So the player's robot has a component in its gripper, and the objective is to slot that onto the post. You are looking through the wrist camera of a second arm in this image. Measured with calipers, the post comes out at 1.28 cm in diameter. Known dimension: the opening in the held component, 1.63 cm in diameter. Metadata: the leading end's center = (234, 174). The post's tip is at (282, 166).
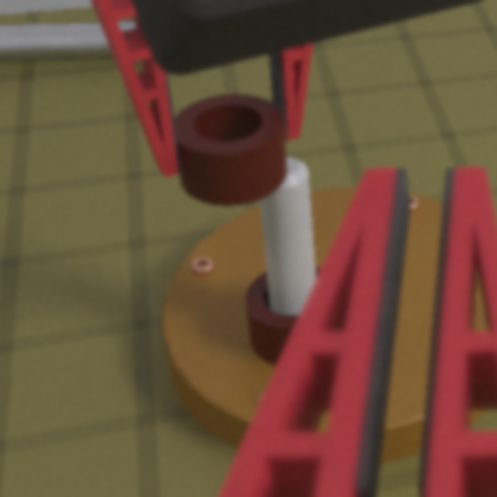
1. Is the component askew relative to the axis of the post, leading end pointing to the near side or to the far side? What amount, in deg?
Near side, 0.2°

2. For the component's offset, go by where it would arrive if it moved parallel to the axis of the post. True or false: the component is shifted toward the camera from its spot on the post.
True

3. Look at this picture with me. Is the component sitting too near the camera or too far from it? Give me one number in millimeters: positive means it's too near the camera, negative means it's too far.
+3.7 mm

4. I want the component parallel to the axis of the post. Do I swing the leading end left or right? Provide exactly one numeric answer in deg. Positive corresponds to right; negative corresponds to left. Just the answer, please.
0.0

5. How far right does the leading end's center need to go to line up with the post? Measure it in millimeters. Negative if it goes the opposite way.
11.9

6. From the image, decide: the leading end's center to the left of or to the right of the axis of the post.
Left
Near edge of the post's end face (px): (283, 176)
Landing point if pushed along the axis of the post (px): (235, 180)
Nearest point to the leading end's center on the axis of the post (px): (281, 161)
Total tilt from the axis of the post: 0.2°
